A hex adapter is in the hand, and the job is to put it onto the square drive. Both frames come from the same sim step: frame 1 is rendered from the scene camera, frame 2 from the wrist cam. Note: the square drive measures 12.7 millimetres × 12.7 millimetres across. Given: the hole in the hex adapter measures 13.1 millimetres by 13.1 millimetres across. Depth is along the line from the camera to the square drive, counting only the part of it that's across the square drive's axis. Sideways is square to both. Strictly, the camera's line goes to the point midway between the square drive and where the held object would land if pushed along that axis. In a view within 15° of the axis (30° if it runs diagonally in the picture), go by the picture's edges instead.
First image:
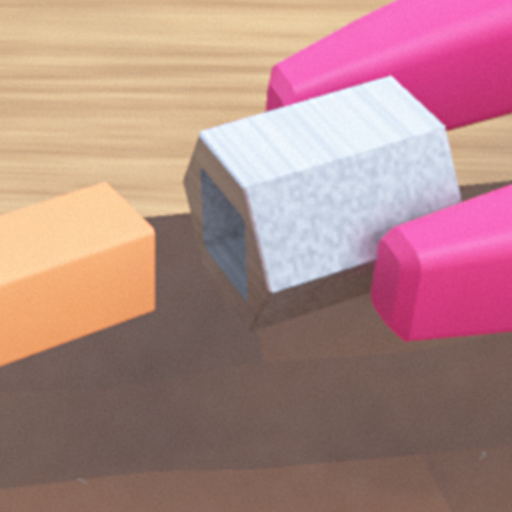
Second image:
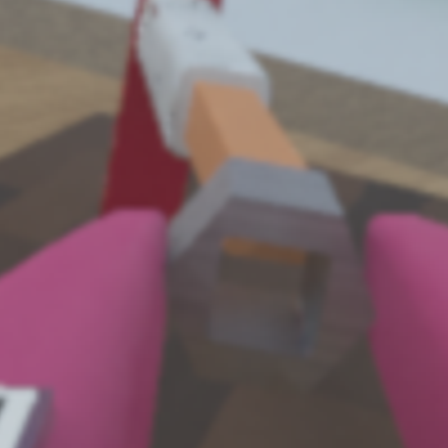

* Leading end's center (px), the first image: [223, 233]
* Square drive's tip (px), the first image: [128, 246]
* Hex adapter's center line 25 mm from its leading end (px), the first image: [398, 179]
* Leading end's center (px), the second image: [260, 242]
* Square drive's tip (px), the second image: [272, 219]
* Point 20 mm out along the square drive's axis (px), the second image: [296, 265]
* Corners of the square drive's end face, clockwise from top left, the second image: [239, 172], [323, 185], [304, 265], [222, 253]
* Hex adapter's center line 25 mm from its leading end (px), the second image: [267, 292]
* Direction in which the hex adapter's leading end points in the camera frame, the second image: [0.07, -0.23, 0.97]
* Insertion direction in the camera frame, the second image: [-0.05, -0.31, 0.95]
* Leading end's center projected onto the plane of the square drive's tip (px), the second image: [249, 216]
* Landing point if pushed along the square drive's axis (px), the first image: [143, 261]
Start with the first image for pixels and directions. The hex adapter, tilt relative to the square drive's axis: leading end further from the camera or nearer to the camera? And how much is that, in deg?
Further, 8 degrees
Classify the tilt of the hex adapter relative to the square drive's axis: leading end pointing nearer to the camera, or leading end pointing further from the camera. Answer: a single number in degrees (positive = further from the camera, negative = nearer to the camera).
+8
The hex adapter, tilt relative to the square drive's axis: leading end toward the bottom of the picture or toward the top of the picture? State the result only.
Up
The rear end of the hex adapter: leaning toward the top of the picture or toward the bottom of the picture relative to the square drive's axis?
Down
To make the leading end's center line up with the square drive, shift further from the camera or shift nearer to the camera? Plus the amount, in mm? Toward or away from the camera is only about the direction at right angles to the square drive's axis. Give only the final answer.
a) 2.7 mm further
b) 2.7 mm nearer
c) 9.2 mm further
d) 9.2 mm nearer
a
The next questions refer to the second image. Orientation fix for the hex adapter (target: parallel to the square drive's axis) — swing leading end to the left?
Yes
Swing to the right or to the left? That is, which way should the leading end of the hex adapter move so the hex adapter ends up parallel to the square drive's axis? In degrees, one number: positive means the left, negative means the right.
+4
